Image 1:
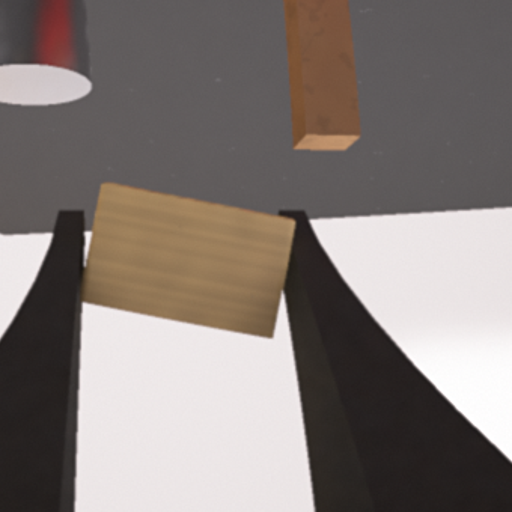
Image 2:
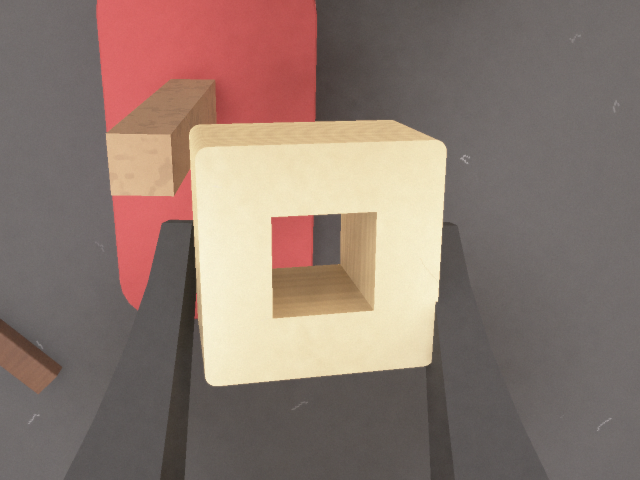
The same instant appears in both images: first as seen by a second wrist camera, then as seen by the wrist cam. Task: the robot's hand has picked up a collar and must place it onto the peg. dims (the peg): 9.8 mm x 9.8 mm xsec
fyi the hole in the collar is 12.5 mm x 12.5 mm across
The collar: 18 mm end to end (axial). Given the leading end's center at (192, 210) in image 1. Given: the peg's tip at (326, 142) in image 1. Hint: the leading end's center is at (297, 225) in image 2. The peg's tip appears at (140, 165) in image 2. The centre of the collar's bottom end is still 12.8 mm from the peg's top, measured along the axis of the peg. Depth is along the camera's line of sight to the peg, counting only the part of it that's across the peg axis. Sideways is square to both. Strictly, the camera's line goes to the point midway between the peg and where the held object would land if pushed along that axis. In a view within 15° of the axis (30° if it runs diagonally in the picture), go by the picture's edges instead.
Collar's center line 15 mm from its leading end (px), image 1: (174, 300)
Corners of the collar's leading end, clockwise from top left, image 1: (101, 180), (297, 219), (262, 233), (107, 202)
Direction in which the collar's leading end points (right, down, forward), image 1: [0.20, -0.97, 0.10]
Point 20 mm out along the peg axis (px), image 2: (105, 206)
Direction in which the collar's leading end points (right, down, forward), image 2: [-0.21, -0.29, 0.93]
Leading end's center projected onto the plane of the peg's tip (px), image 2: (299, 197)
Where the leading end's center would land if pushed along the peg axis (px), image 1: (190, 133)

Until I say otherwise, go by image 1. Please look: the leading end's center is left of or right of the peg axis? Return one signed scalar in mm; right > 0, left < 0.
-23.2

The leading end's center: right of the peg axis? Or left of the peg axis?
Left

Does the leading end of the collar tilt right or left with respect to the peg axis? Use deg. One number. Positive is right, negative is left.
+12

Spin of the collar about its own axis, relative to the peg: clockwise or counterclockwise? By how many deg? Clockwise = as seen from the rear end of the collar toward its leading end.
0 degrees

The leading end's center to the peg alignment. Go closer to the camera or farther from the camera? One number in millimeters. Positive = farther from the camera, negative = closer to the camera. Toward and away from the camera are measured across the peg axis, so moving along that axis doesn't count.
+9.4

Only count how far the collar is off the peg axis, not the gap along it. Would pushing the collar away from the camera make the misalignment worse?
No

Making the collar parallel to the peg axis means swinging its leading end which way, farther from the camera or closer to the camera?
Farther

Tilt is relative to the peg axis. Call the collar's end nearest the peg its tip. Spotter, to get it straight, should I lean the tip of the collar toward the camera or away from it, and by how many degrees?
Away from the camera, 2°
